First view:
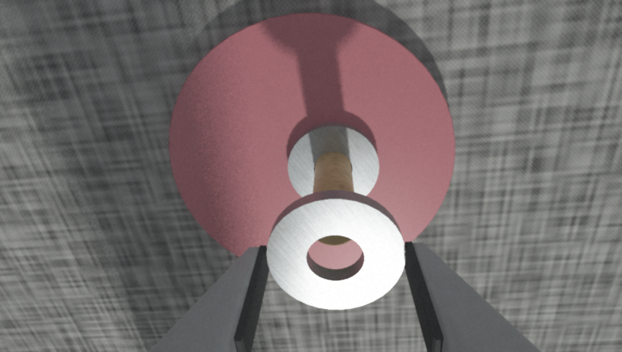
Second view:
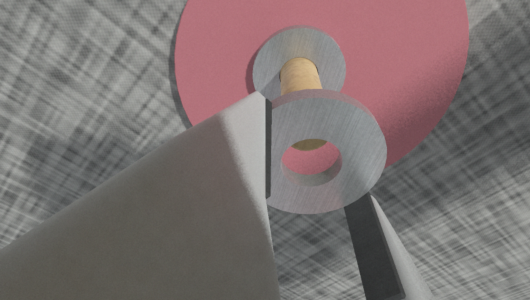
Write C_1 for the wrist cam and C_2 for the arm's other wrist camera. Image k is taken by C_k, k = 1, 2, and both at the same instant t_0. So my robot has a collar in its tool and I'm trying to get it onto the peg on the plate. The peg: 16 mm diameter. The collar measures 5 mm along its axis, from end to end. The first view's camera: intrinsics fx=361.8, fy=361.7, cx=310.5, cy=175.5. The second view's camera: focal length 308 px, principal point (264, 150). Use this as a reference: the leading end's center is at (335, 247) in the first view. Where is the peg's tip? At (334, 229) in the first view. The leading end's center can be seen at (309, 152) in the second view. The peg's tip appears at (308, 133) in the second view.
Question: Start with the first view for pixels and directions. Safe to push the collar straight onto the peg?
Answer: Yes. It's lined up and straight, so push it straight on.
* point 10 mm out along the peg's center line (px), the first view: (334, 248)
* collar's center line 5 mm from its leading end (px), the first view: (335, 258)
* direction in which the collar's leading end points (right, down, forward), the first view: [0.05, -0.45, 0.89]
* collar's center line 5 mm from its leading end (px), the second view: (311, 163)
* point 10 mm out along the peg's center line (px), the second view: (311, 153)
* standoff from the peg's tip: 9.7 mm
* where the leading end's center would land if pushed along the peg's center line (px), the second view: (306, 133)
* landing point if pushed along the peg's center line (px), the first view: (334, 228)
